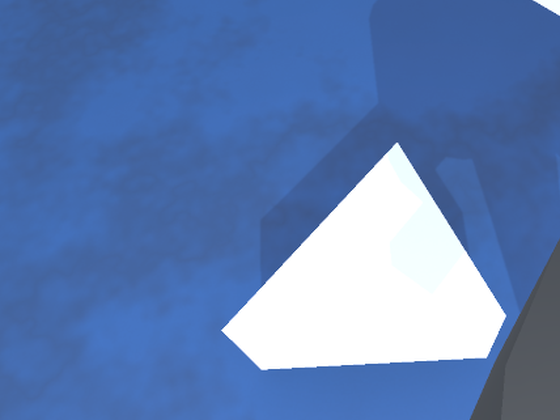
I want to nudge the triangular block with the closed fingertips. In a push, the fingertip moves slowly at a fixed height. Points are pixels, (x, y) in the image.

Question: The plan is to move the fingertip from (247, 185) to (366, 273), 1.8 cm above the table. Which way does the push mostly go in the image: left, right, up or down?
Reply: right

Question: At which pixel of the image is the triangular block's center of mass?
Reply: (380, 283)

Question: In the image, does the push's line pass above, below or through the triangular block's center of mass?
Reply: Through it

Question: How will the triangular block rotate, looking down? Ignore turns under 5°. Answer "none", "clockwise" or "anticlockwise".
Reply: none
